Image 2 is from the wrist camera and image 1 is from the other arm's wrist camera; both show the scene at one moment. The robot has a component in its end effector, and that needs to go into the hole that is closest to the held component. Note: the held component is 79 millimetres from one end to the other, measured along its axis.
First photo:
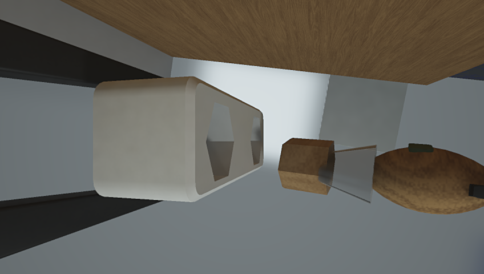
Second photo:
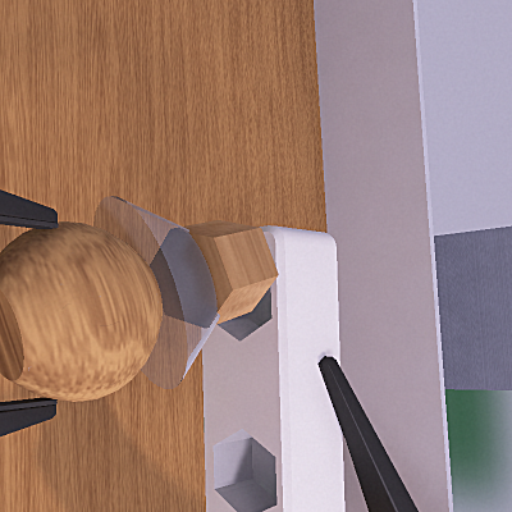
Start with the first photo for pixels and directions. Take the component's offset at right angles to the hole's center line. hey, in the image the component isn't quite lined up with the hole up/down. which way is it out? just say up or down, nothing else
down
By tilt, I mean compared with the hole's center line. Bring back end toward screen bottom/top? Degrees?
Toward screen top, 5°
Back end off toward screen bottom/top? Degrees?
Toward screen bottom, 5°
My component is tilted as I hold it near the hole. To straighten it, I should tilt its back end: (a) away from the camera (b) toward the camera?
a
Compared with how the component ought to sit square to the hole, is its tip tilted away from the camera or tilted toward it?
Away from the camera
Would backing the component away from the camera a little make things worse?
Yes
